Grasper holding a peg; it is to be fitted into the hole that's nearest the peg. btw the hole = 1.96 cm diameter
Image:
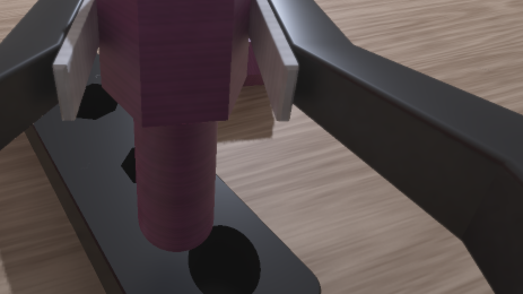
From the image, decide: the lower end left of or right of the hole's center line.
Left
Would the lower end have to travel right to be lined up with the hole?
Yes
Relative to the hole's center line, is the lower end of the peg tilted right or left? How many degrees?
Right, 0.8 degrees
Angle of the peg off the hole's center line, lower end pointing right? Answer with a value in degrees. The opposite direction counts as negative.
0.8
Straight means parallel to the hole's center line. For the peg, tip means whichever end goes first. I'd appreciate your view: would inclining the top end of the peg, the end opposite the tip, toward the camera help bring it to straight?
Yes
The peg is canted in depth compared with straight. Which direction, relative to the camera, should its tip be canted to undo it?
Away from the camera
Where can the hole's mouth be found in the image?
(223, 261)
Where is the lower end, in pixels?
(175, 214)
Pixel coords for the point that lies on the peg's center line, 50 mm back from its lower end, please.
(175, 38)
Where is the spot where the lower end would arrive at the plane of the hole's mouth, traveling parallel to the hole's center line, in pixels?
(175, 255)
